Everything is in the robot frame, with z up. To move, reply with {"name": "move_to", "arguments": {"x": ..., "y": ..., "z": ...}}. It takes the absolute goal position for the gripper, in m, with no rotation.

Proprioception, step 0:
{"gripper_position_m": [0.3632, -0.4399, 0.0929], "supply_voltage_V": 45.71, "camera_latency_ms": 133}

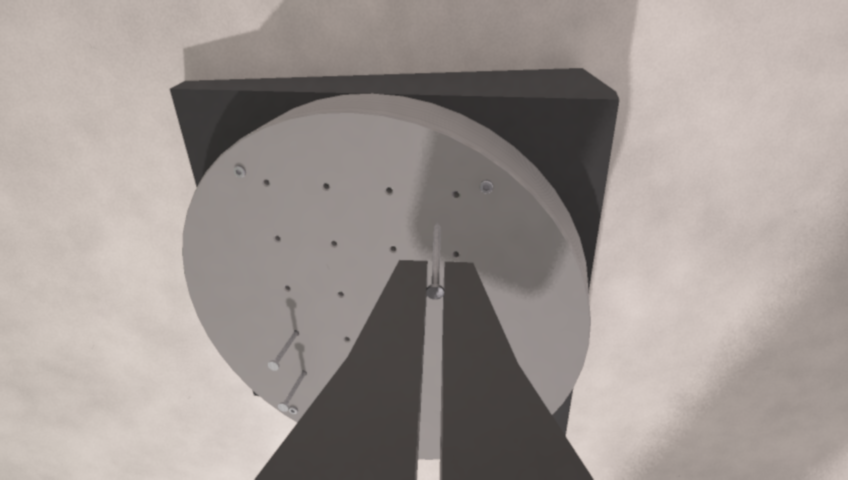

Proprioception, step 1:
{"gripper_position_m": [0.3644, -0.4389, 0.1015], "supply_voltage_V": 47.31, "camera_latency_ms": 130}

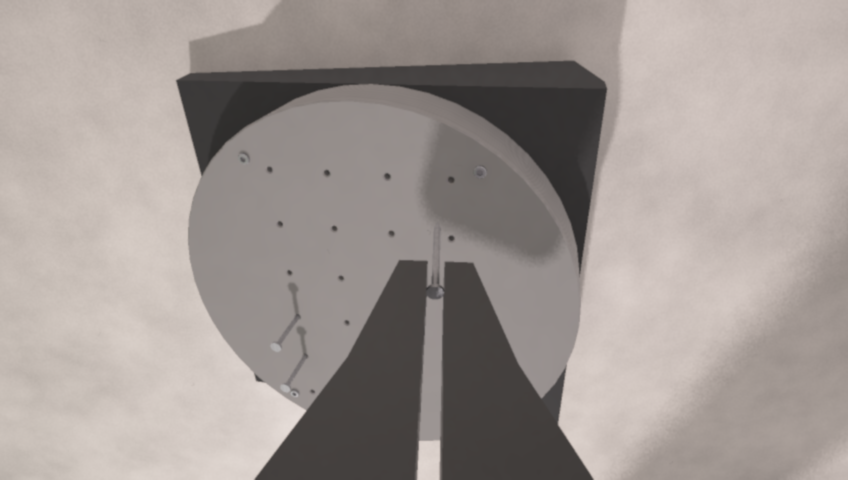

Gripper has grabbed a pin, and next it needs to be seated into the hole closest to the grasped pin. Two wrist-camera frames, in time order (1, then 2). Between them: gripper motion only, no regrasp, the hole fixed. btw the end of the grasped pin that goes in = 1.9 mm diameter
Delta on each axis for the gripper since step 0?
[0.0012, 0.0010, 0.0086]
